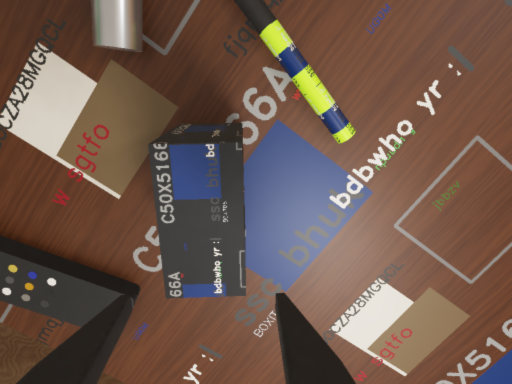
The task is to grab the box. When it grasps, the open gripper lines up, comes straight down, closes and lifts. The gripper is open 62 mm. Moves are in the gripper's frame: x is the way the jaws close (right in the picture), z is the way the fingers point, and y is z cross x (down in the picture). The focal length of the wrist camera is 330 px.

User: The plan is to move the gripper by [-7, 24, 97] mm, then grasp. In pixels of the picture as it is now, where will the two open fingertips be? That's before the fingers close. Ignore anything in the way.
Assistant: [168, 246] and [253, 246]

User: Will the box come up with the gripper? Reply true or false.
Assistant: true

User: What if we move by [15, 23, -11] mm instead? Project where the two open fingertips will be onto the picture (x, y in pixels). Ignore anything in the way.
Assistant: [166, 364] and [312, 361]

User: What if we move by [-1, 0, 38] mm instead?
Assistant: [152, 258] and [267, 257]

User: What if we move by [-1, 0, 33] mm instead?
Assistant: [150, 263] and [268, 262]

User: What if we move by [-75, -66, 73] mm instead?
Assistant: [27, 126] and [137, 126]
